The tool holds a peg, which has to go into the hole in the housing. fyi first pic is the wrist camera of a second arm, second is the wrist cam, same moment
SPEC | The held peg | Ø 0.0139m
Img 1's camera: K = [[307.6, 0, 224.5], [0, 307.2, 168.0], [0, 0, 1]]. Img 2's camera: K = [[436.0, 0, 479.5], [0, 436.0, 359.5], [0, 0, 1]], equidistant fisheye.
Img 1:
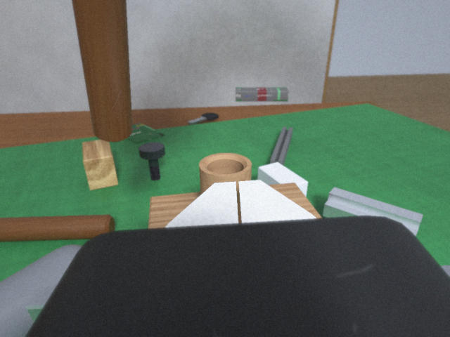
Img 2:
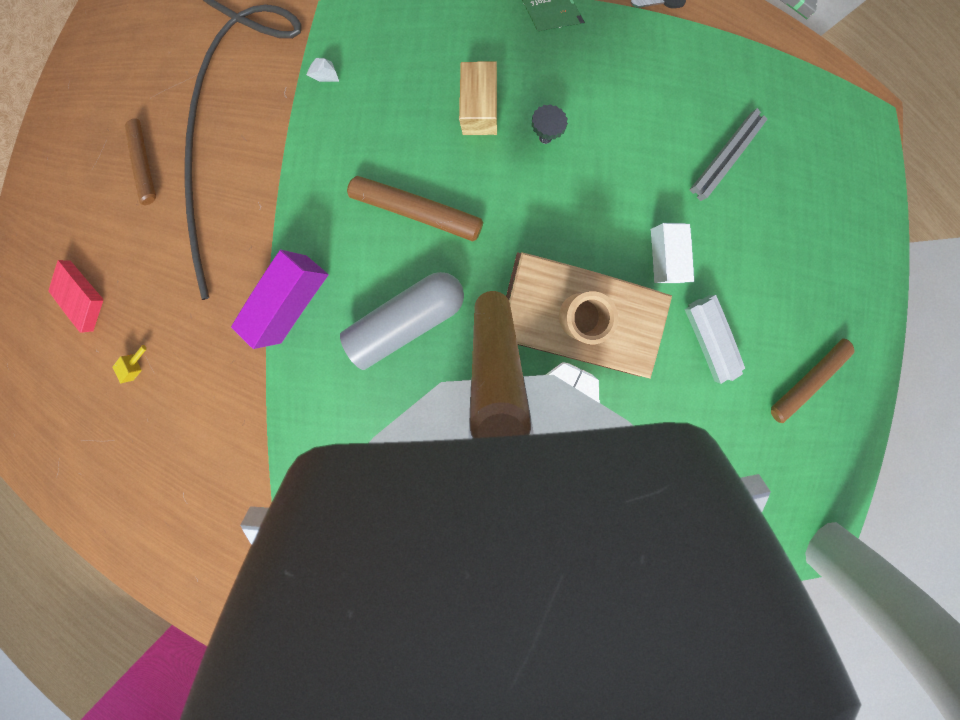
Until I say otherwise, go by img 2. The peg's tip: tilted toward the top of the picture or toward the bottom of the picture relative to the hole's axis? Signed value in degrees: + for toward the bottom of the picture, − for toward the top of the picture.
-20
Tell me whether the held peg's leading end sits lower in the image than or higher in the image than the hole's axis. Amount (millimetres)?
Higher, 4.6 mm
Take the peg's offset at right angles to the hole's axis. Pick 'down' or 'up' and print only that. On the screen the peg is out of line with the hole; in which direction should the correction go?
down
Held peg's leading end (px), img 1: (113, 133)
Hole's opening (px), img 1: (225, 163)
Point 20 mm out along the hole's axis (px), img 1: (224, 120)
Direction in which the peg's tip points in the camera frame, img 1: [-0.17, 0.70, 0.69]
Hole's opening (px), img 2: (592, 317)
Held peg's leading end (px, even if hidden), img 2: (492, 306)
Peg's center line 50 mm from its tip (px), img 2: (496, 367)
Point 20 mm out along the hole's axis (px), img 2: (603, 319)
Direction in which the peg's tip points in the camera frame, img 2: [0.00, -0.46, 0.89]
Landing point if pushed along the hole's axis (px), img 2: (493, 306)
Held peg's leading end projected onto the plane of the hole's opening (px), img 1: (122, 179)
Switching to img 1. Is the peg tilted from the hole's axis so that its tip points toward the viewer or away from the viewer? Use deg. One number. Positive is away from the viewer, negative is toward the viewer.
19
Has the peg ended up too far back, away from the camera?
No
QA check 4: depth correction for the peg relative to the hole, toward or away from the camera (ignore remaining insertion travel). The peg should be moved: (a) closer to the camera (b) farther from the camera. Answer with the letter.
b
